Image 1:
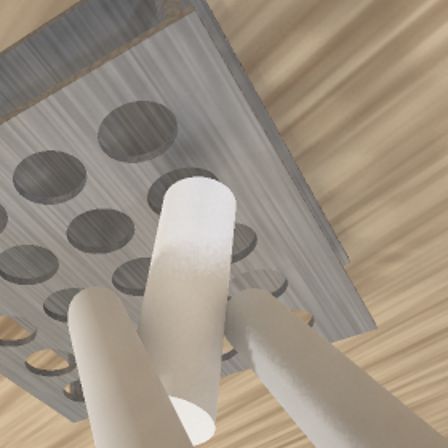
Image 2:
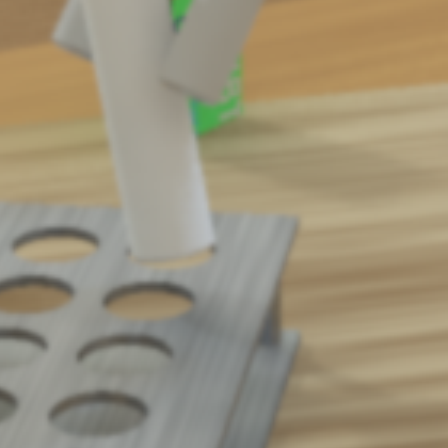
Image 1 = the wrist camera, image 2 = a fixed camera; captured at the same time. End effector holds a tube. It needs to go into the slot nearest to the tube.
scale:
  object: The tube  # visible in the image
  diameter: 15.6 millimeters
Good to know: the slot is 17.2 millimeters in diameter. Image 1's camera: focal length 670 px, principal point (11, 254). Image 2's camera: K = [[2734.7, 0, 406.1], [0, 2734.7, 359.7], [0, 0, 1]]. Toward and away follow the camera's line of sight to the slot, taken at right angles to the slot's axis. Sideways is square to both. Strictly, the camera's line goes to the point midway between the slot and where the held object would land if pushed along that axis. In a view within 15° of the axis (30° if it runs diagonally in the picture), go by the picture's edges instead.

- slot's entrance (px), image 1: (183, 194)
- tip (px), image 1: (199, 201)
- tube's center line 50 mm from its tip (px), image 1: (171, 389)
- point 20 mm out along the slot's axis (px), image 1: (198, 259)
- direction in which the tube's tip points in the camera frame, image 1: [0.28, -0.70, 0.65]
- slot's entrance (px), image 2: (149, 300)
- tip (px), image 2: (174, 253)
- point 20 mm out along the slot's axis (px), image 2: (144, 201)
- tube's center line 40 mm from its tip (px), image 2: (133, 40)
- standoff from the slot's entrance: 8.1 mm
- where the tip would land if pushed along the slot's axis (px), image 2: (175, 292)
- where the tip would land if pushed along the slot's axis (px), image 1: (193, 176)
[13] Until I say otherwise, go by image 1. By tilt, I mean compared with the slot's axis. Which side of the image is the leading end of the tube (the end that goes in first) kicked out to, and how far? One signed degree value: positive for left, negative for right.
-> -13.9°
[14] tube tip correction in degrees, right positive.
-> -13.9
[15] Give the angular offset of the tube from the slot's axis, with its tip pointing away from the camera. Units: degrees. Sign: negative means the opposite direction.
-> 8.2
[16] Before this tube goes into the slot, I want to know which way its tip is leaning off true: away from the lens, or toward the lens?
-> Away from the lens
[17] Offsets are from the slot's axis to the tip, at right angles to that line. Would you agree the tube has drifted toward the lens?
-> Yes
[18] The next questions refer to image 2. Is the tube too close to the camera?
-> No.
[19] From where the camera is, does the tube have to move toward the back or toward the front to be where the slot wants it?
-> front
